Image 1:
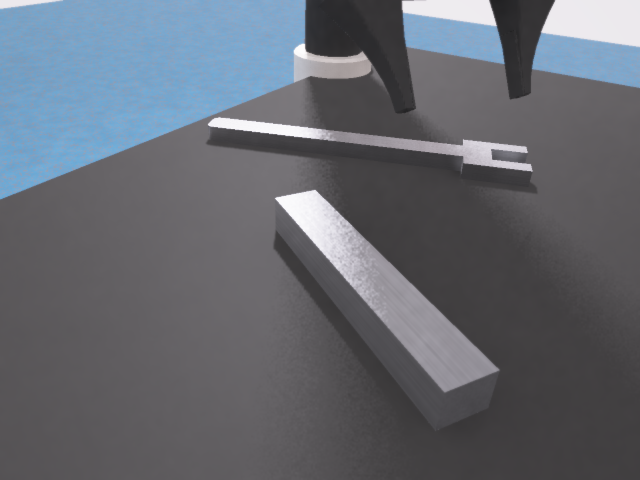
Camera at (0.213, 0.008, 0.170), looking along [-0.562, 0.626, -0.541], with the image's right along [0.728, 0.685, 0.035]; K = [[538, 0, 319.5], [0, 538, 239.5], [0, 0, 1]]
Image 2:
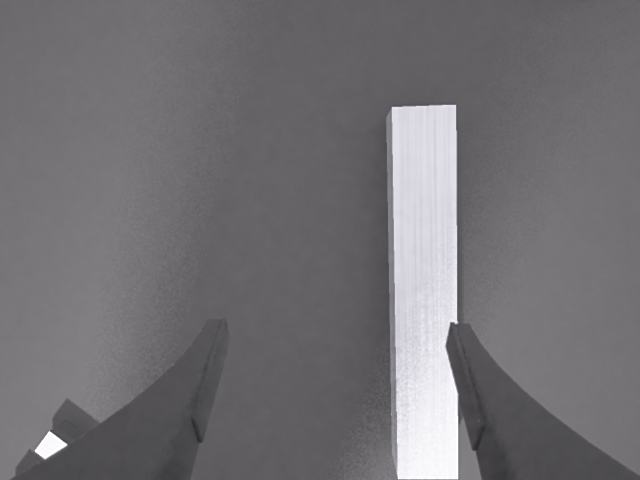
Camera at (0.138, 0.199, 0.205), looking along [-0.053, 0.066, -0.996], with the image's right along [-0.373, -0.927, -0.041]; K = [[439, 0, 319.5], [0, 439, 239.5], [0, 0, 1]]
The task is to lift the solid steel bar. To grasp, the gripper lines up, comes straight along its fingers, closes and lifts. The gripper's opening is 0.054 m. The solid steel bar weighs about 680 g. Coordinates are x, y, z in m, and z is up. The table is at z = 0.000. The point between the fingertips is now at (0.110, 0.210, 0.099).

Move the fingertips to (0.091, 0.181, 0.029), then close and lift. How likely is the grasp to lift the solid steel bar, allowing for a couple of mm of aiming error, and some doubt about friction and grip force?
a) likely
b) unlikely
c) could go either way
b

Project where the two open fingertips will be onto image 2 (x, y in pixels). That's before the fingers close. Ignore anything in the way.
(356, 297) and (491, 299)

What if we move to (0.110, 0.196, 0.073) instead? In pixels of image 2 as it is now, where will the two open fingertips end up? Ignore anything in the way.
(293, 289) and (472, 291)

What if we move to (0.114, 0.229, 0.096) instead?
(160, 337) and (370, 341)

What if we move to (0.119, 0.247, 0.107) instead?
(64, 359) and (292, 364)

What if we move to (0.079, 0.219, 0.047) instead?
(273, 375) and (419, 378)

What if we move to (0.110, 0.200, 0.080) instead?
(278, 298) and (466, 301)

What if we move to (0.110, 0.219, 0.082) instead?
(216, 324) and (404, 327)

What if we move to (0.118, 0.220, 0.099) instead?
(179, 312) and (396, 315)
